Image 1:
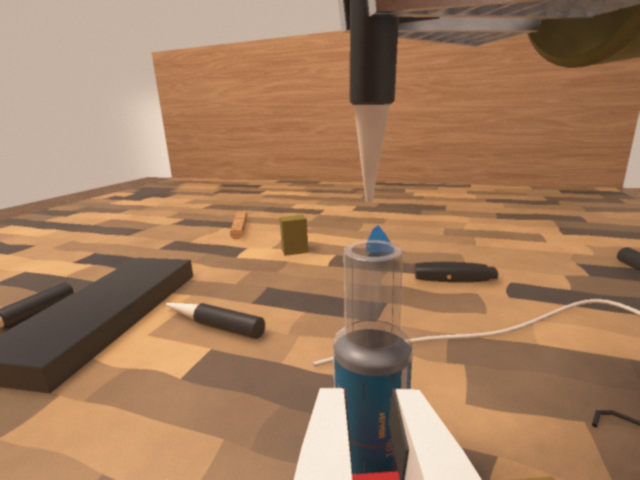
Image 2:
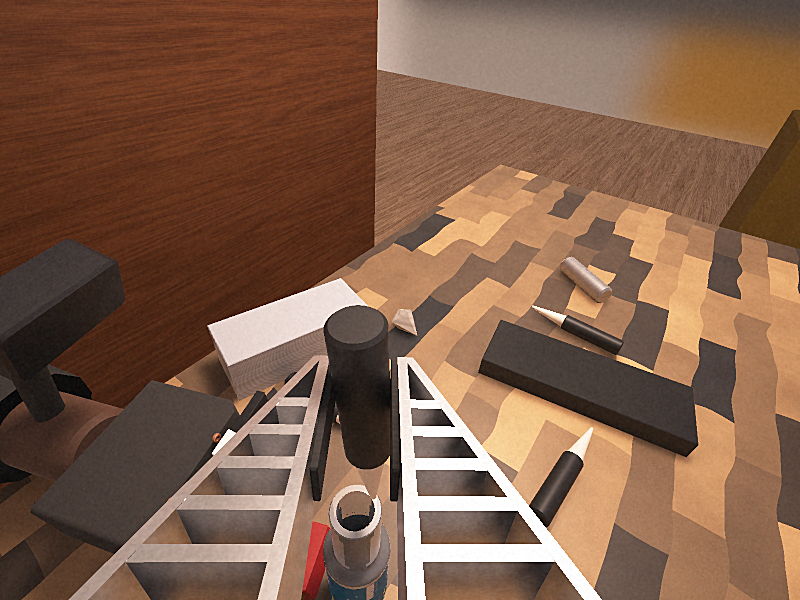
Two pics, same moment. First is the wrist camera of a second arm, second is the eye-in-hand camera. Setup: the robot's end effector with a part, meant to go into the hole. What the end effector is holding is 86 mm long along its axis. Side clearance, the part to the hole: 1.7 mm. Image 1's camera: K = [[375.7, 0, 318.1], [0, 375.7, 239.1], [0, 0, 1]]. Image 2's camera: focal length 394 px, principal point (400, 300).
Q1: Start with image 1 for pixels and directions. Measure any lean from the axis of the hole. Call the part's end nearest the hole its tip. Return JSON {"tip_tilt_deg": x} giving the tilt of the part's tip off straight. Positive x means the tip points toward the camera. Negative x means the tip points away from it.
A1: {"tip_tilt_deg": -3}
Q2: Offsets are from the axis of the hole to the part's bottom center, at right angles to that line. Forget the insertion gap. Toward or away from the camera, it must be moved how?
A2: Toward the camera
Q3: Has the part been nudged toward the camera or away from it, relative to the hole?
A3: Away from it
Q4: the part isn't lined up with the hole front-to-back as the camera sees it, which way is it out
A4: back, away from the camera
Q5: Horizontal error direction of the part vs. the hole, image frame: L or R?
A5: L
